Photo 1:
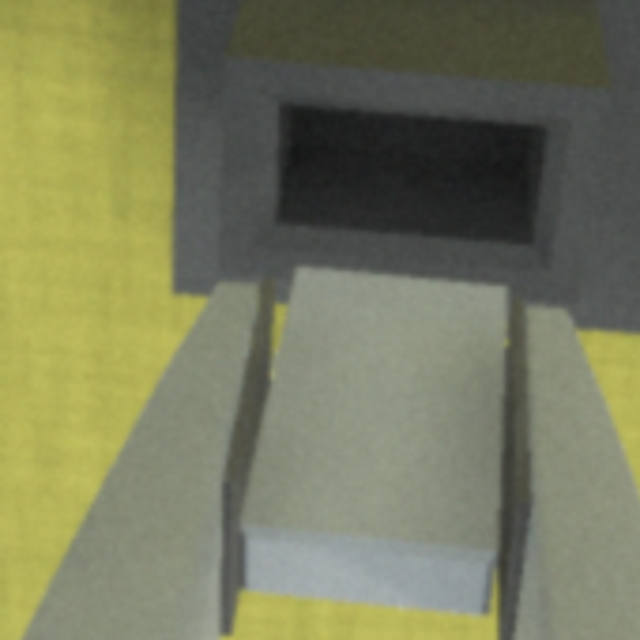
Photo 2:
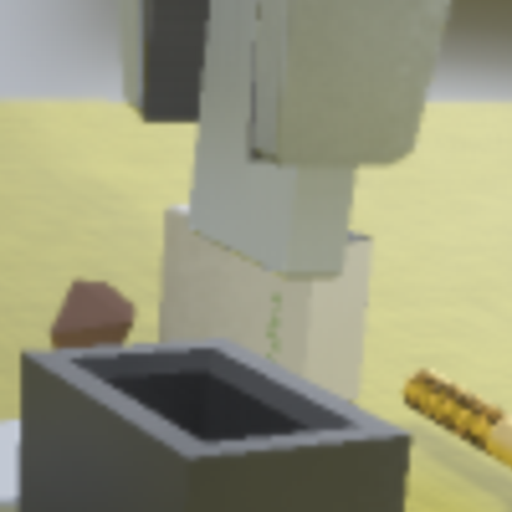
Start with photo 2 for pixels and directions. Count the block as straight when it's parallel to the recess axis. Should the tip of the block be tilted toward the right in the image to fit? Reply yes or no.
yes
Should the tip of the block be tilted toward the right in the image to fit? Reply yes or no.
yes
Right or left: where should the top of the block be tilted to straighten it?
left
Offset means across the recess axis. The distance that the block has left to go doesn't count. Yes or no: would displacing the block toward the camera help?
Yes
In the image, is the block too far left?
No
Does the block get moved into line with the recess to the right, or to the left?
left
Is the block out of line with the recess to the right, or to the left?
right
